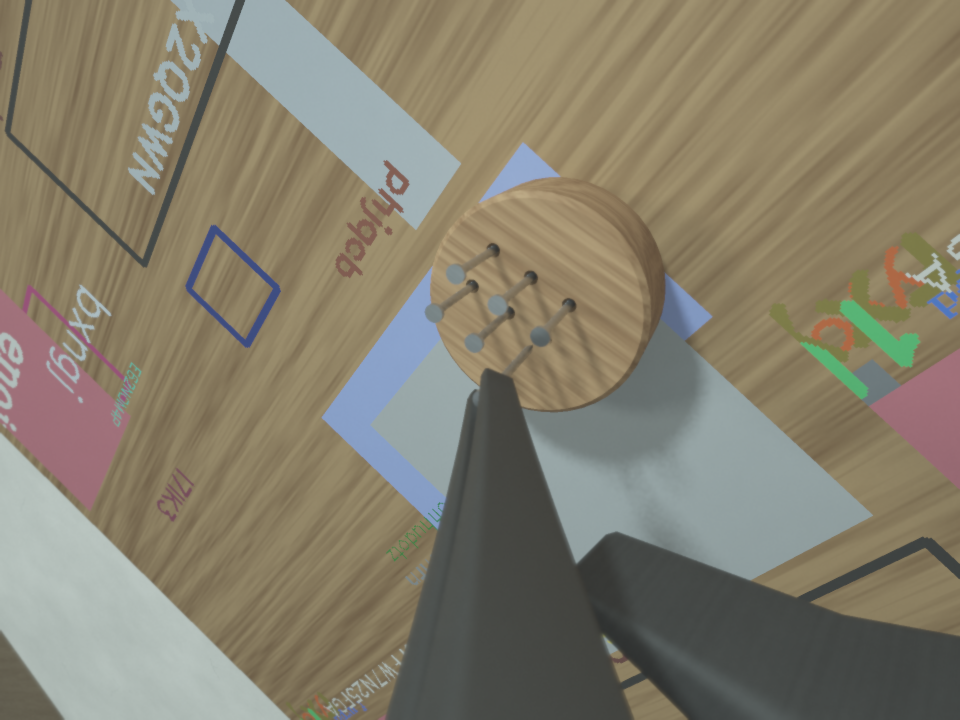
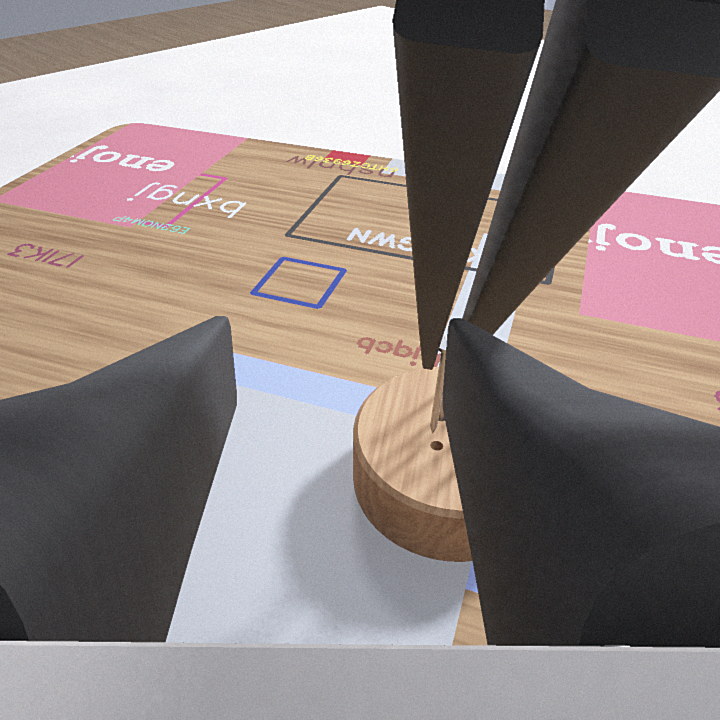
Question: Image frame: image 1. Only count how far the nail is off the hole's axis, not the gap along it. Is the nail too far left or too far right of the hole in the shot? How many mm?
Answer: Left, 1.9 mm
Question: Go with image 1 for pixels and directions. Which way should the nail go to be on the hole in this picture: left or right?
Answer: right
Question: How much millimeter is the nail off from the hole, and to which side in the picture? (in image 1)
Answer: 1.9 mm to the left
